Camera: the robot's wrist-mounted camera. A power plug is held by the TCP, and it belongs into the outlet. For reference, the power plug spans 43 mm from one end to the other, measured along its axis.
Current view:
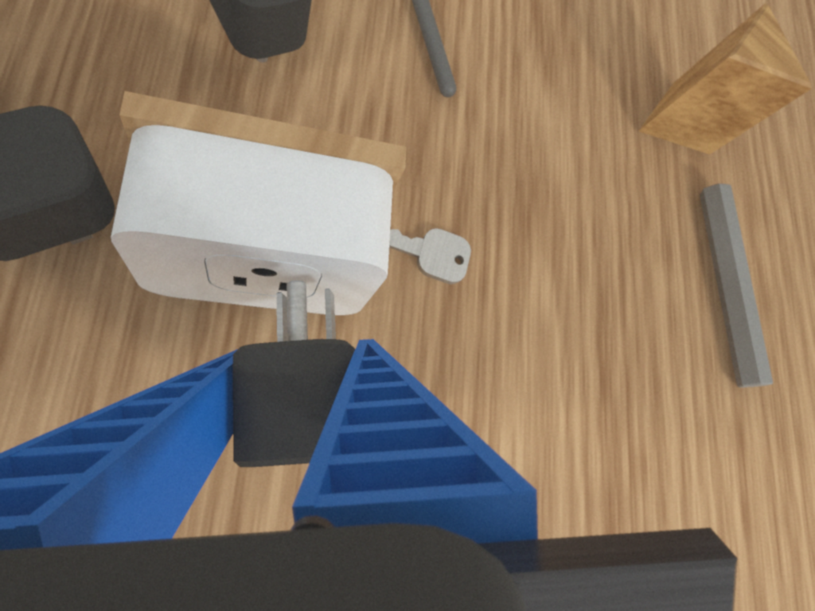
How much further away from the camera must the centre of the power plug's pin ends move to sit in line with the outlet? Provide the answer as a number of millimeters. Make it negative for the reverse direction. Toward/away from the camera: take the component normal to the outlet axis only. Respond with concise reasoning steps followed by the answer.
Tip at (301,288), outlet at (263,278)
Gap along the axis ≈ 5.1 mm
Pushed straight in, it lands at (303,269)
Its miss has a component of 14.2 px towards the camera
Scale that way ≈ 1.16 px/mm
Offset = 14.2 / 1.16 = 12.2 mm
Answer: +12.2

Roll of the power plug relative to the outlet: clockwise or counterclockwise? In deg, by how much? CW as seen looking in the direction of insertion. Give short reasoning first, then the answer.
Across its tip, its midline runs from (274,290) to (328,285)
Matched to the outlet, that would run from (273,287) to (329,288)
So it's rolled about 18° counterclockwise
Answer: 18° counterclockwise

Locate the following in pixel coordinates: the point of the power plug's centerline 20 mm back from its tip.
(303,365)

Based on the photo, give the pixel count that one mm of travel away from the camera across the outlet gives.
1.1

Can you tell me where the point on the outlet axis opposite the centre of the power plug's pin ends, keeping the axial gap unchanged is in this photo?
(261,296)
